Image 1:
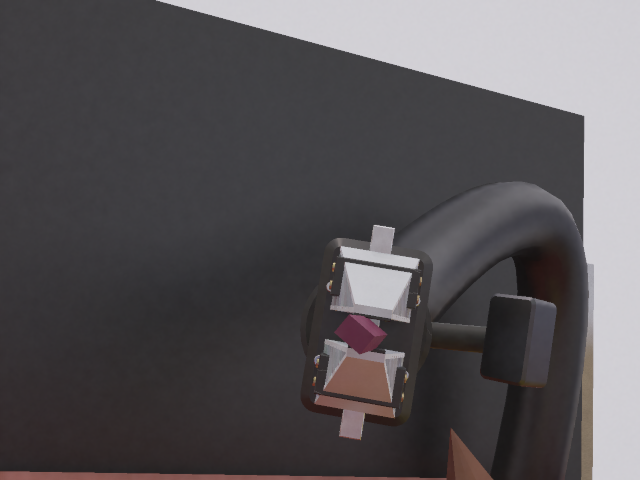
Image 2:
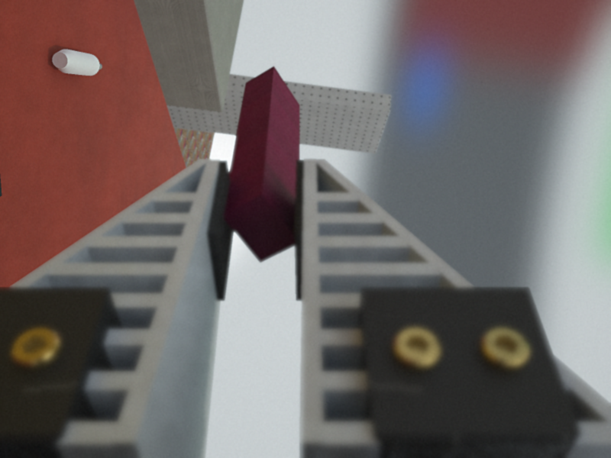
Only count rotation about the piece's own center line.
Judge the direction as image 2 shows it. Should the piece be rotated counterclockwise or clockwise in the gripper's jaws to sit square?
clockwise
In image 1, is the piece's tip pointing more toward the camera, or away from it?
toward
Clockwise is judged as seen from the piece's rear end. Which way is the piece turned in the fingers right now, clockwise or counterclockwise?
counterclockwise
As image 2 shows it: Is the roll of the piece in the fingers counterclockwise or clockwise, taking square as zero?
counterclockwise
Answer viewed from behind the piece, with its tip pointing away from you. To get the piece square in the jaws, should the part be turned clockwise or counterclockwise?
clockwise
